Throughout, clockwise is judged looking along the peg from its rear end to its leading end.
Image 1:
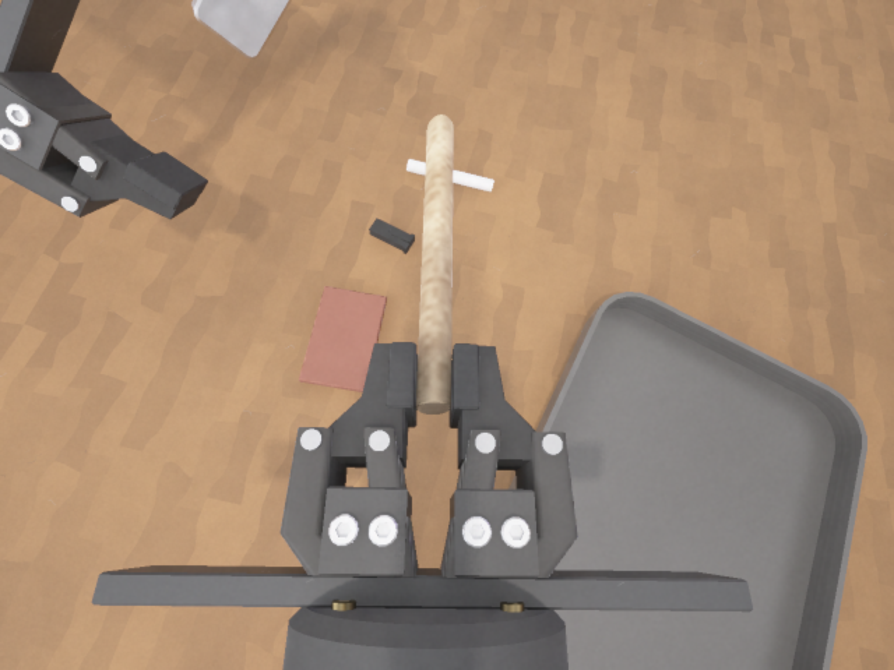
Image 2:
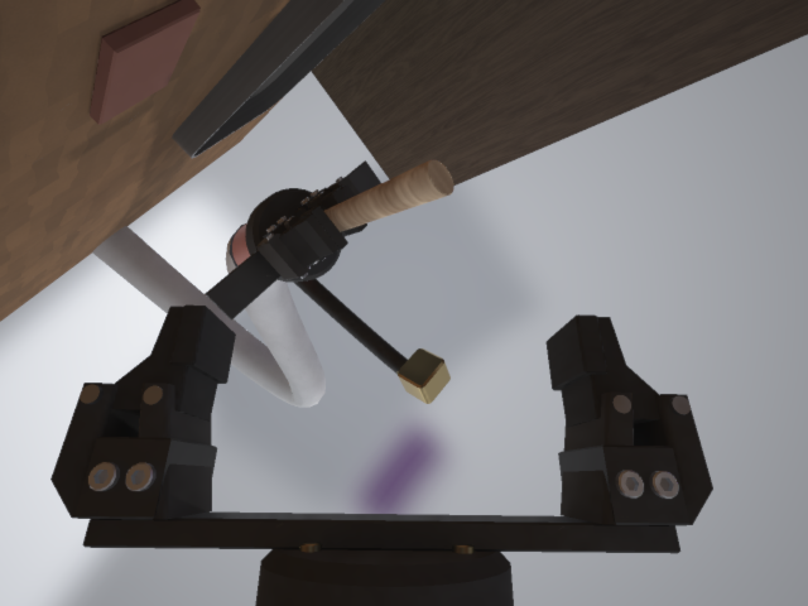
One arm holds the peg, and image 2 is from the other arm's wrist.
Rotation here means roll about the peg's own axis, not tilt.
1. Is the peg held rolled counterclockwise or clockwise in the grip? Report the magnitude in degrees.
4° clockwise
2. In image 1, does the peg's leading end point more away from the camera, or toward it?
Away
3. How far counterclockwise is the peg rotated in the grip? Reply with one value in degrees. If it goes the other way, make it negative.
-4
